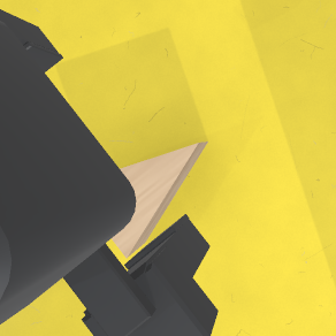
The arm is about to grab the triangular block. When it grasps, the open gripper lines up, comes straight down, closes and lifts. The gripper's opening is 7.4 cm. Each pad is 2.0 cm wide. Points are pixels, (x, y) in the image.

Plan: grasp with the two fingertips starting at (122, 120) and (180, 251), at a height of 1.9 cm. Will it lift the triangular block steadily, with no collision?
Yes
